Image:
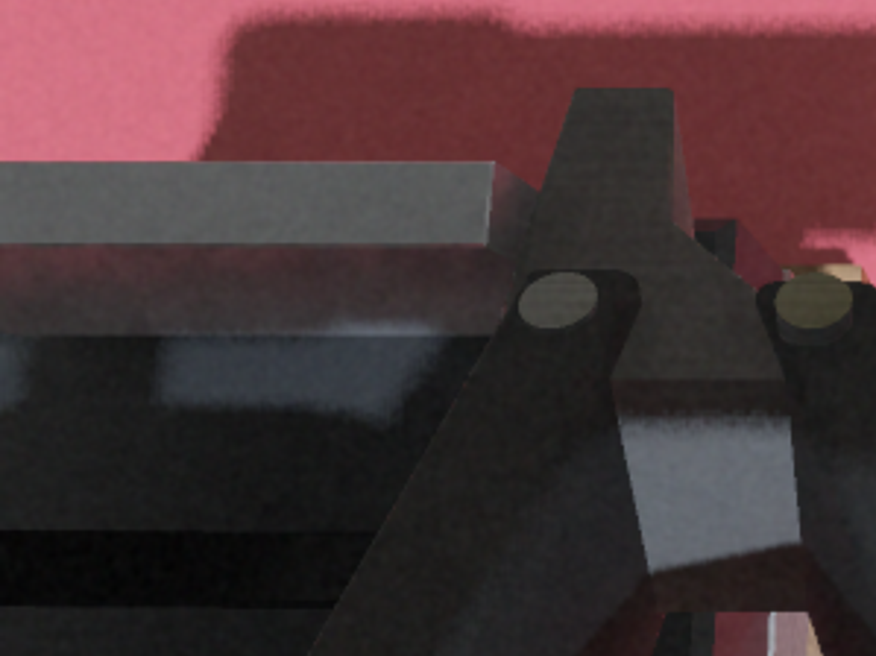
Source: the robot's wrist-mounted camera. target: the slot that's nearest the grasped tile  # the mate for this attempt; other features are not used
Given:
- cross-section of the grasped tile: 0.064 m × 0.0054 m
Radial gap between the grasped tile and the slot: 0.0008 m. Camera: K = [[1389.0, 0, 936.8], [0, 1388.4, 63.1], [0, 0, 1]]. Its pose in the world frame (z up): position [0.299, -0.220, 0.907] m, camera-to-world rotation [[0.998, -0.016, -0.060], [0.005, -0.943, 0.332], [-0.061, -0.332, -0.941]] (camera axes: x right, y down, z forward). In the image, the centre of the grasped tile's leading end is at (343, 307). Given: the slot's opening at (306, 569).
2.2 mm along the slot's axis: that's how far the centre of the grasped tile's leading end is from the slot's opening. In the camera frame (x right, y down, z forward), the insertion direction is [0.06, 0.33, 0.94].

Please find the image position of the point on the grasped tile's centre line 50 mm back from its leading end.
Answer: (28, 220)
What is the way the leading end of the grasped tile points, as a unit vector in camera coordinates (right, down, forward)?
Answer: [0.00, 0.28, 0.96]
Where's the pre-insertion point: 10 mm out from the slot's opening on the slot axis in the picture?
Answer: (251, 571)
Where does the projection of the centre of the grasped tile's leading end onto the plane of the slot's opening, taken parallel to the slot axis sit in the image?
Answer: (353, 311)
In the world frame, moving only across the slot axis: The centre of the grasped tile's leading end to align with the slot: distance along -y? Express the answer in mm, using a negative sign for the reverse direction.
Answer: 24.6
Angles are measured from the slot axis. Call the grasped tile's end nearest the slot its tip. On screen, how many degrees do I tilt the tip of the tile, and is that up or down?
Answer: 2°, down
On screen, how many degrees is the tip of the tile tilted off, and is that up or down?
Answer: 2°, up
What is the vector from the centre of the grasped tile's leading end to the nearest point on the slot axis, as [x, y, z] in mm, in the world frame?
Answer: [-0.9, -24.6, 0.0]
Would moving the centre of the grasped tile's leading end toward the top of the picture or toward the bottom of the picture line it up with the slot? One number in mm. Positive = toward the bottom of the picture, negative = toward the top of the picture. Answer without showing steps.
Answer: 24.5
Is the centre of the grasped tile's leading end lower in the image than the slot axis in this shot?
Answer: No
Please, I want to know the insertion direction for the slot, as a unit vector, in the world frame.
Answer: [0.00, 0.00, -1.00]
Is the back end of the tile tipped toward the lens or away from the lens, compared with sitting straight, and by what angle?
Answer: Toward the lens, 4°
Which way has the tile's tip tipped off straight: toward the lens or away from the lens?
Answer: Away from the lens, by 4°.
